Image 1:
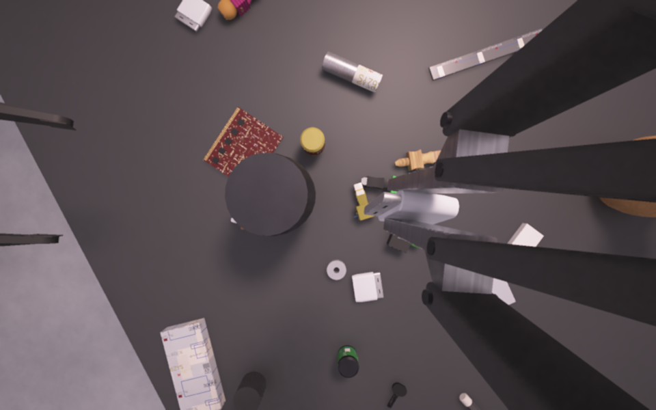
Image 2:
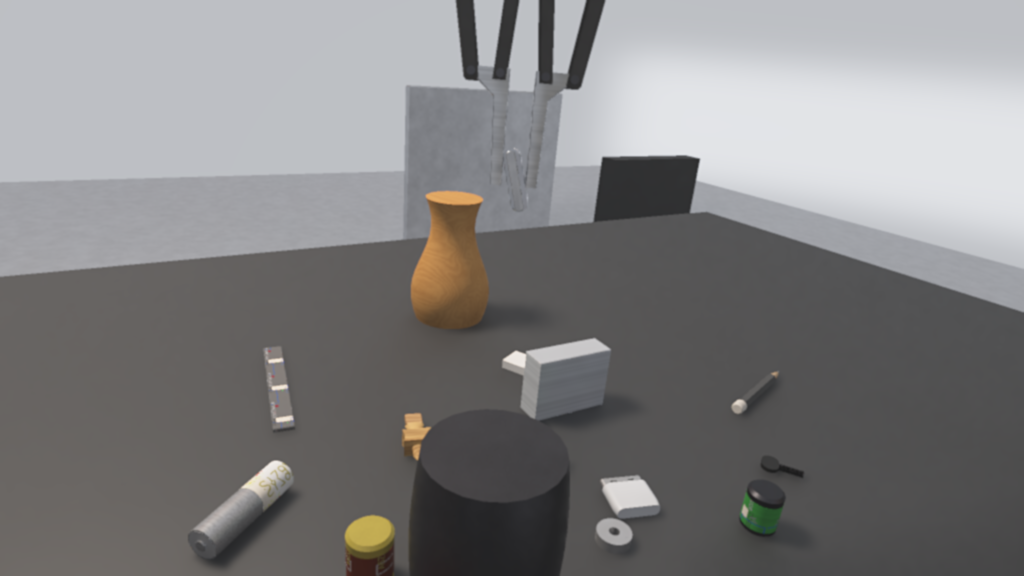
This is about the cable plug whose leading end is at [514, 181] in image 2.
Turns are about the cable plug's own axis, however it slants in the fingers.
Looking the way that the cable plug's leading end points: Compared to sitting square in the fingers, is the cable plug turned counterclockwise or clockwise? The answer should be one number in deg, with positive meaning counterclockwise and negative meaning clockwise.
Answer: -15
